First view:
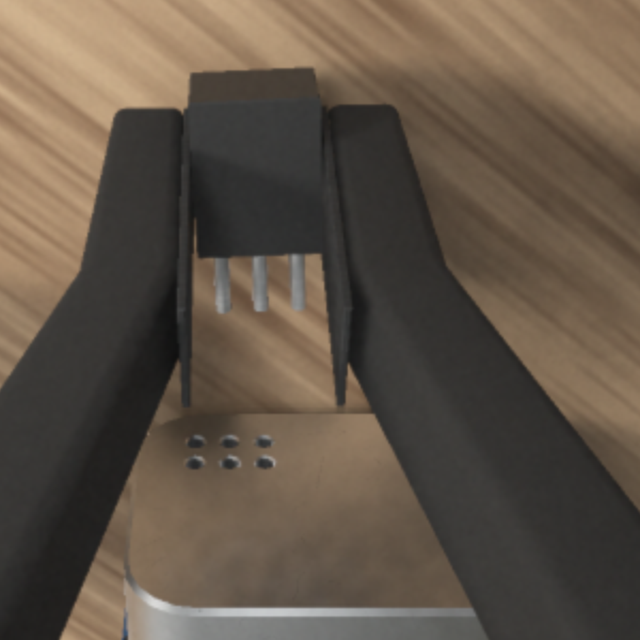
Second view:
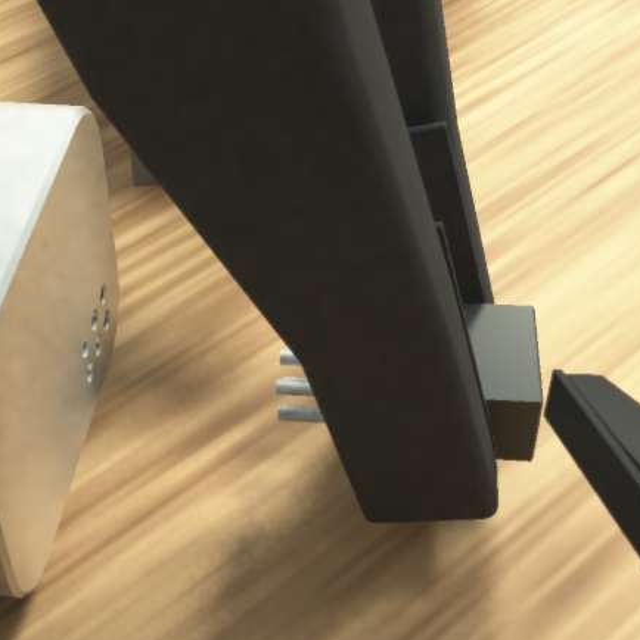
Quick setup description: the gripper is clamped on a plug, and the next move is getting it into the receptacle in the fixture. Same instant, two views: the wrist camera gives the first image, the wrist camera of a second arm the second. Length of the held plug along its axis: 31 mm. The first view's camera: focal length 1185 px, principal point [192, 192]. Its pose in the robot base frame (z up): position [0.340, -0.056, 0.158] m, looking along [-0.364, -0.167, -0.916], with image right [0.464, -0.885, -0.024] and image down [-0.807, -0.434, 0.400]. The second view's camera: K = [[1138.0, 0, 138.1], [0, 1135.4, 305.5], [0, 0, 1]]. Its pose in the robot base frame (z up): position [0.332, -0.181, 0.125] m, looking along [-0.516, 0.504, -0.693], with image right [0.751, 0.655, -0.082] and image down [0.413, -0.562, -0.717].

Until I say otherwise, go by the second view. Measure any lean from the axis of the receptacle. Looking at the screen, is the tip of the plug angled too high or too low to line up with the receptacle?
Too low
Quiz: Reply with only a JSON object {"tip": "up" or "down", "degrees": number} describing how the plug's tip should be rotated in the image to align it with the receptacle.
{"tip": "up", "degrees": 3}
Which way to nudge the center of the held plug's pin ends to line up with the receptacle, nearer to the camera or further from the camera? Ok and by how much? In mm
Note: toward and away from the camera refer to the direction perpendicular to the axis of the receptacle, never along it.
3.8 mm further
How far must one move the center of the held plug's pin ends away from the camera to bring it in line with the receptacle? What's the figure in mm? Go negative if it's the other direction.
+3.8
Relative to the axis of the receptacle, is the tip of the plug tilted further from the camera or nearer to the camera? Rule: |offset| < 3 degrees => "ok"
ok
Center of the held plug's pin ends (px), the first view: [260, 298]
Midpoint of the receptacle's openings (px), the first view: [229, 451]
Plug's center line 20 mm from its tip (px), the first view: [255, 166]
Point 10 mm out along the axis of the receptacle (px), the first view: [228, 394]
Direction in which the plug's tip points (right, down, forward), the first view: [0.06, 0.90, 0.44]
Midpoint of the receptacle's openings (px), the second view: [96, 332]
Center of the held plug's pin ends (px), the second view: [281, 370]
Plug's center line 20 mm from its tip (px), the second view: [439, 378]
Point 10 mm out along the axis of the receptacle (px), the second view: [167, 339]
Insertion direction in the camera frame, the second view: [-0.97, -0.09, 0.21]
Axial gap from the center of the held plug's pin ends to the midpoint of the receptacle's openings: 26.1 mm
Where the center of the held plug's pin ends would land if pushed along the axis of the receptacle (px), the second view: [88, 351]
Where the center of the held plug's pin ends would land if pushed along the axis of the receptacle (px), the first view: [260, 455]
